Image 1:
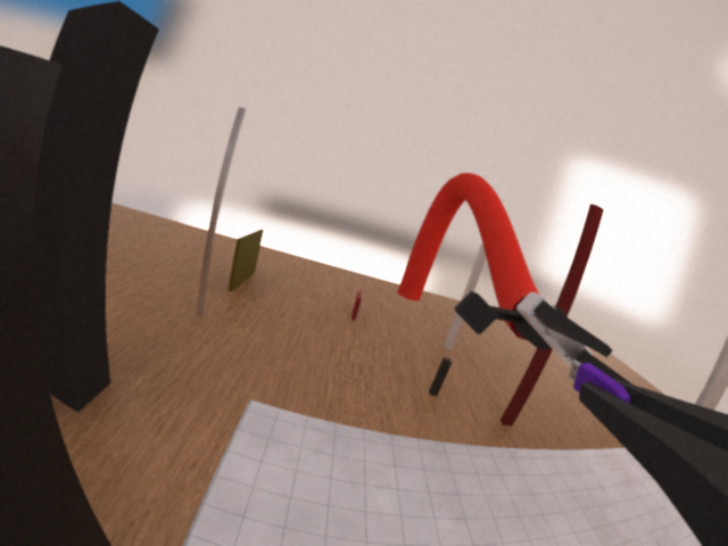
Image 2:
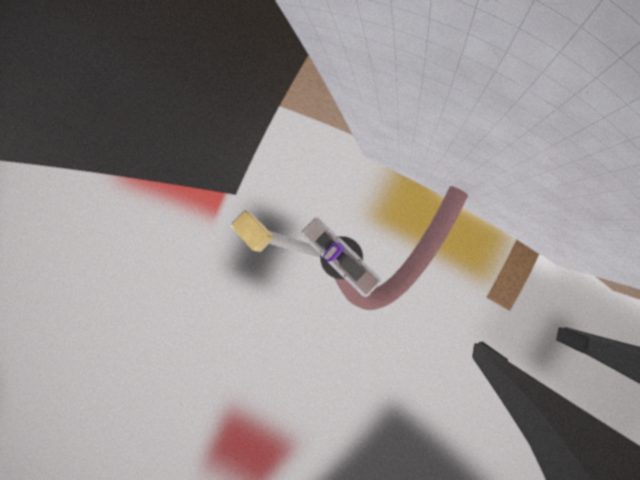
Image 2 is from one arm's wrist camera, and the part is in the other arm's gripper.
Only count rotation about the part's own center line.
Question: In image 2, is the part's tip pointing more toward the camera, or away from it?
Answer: Toward

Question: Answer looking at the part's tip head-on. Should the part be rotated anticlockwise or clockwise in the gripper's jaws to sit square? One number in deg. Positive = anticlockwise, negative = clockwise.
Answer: -3
